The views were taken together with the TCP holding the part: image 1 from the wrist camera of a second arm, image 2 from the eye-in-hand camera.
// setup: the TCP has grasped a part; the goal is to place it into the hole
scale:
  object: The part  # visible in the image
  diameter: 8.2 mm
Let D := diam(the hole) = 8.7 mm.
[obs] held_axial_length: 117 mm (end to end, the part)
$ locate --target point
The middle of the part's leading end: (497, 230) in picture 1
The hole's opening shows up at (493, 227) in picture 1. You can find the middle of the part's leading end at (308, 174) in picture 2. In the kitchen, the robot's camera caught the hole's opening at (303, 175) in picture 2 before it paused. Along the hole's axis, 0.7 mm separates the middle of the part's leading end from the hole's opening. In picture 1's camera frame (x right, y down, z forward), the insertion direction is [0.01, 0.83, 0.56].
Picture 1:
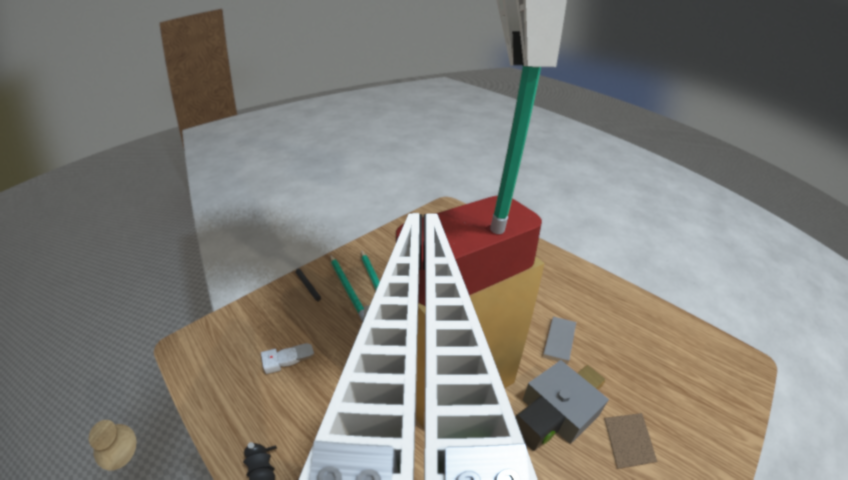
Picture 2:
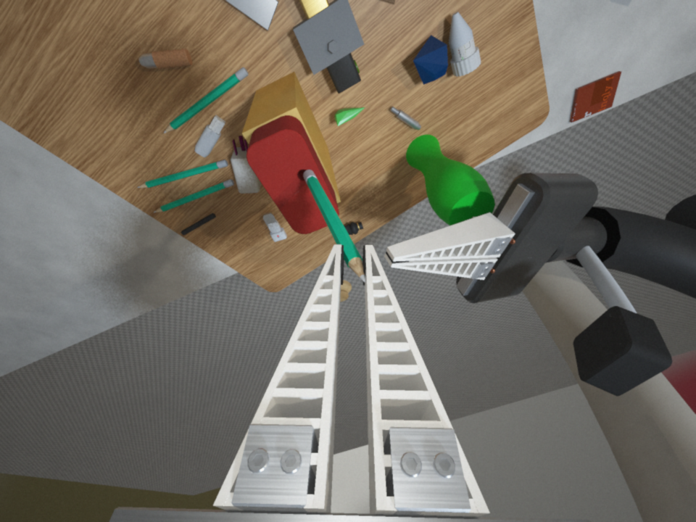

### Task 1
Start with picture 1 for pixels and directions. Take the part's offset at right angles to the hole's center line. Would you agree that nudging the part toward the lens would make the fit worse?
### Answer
Yes

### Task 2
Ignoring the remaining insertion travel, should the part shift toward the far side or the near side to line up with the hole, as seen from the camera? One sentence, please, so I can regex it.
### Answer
It should shift toward the far side.

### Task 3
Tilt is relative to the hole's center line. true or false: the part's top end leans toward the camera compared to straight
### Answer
true

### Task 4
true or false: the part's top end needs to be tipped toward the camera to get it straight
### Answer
false

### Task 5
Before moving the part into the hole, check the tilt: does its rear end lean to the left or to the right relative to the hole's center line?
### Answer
Right

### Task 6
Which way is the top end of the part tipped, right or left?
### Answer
It's tipped right.
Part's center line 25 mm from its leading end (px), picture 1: (505, 195)
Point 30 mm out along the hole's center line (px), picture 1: (498, 180)
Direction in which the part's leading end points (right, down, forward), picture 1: [-0.04, 0.72, 0.69]
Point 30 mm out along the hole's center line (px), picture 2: (304, 196)
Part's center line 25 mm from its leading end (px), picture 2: (316, 189)
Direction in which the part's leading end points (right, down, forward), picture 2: [-0.32, -0.63, 0.71]
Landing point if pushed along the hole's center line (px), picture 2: (308, 174)
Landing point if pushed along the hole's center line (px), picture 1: (497, 231)

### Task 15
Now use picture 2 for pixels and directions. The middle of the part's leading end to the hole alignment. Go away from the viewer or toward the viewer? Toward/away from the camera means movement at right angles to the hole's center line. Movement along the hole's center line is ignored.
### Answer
Away

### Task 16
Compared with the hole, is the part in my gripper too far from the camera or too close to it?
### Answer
It's too close to the camera.
